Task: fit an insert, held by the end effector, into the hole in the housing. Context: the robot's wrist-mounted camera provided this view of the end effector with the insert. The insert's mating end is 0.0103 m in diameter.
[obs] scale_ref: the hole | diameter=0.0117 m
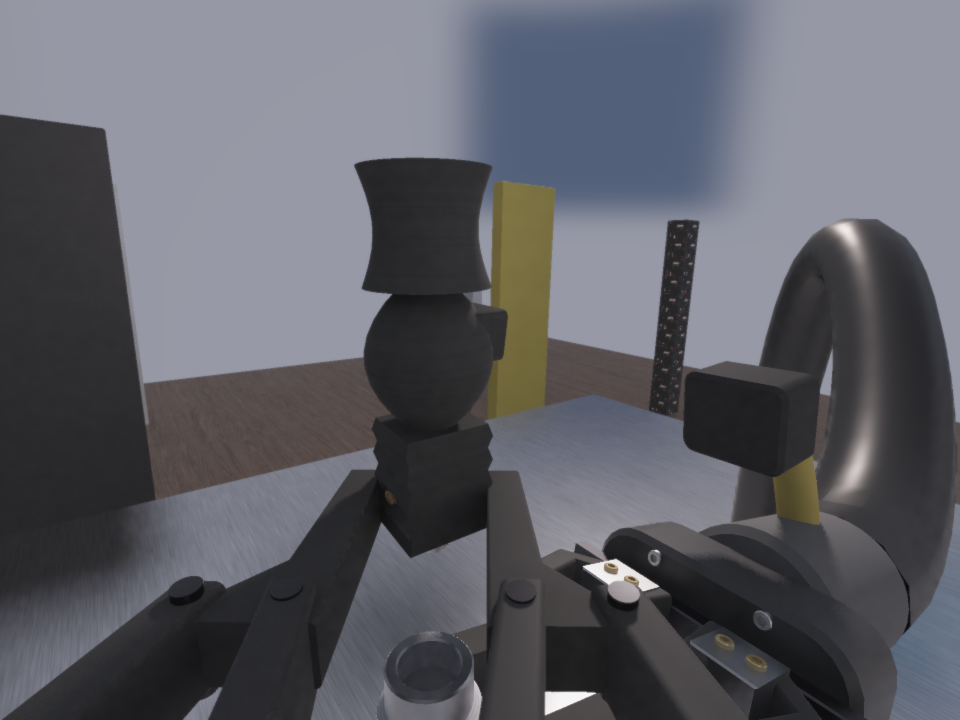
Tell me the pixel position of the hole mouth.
[429, 662]

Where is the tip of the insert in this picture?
[434, 544]

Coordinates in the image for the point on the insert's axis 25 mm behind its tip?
[431, 446]

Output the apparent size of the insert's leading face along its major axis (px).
27 px

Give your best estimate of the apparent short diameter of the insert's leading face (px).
17 px

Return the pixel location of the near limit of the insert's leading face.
[434, 553]

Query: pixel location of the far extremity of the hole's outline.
[429, 639]

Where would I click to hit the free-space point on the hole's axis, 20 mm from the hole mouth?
[427, 565]

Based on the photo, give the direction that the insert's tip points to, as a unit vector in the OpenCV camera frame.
[0.00, 0.97, 0.26]

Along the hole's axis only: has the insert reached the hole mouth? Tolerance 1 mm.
no

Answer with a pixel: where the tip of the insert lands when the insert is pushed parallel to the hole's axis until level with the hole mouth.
[434, 577]

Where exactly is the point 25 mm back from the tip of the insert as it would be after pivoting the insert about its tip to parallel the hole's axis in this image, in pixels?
[432, 443]

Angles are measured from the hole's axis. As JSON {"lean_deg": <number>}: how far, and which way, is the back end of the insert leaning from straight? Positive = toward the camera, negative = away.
{"lean_deg": 4}

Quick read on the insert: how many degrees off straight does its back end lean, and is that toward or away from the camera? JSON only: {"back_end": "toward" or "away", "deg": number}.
{"back_end": "toward", "deg": 4}

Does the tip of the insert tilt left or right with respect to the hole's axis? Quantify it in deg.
right, 1 degree

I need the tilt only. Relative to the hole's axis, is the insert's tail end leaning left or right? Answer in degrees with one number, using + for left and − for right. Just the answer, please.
1

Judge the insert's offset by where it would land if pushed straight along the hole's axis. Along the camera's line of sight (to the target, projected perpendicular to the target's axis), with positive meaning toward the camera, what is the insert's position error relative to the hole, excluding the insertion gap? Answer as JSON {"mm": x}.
{"mm": -25.4}

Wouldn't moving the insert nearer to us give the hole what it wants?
Yes

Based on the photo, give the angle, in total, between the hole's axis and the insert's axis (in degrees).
4 degrees
